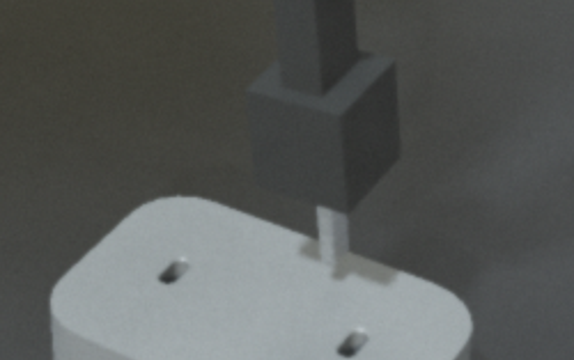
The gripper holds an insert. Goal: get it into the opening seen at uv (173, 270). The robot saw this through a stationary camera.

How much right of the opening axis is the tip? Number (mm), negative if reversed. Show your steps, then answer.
Tip at [335, 254], opening at [173, 270]
Gap along the axis ≈ 3.7 mm
Pushed straight in, it lands at [334, 278]
Its miss has a component of 160.8 px right
Scale that way ≈ 7.9 px/mm
Offset = 160.8 / 7.9 = 20.4 mm
Answer: 20.4
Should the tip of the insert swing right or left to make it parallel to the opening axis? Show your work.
Tip at [335, 254]
30 mm back along its center line: [318, 54]
If it were straight, that would be at [343, 52]
The difference has a component of 25.3 px left
At about 8.67 px/mm, that's 25.3 / 8.67 = 2.9 mm
Its rear end leans asin(2.9 / 30) = 6° that way, so its tip points right
Answer: left
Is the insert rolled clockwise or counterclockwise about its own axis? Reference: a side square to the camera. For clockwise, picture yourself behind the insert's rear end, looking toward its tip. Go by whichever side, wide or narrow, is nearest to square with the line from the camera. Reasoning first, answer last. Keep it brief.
Across its tip, its midline runs from [328, 252] to [342, 257]
Square to the camera, that would run from [327, 255] to [343, 254]
So it's rolled about 32° clockwise
Answer: clockwise
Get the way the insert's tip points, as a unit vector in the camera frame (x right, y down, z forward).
[0.16, 0.86, 0.48]
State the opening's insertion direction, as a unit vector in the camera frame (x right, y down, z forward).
[0.06, 0.87, 0.49]
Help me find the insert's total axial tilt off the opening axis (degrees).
6
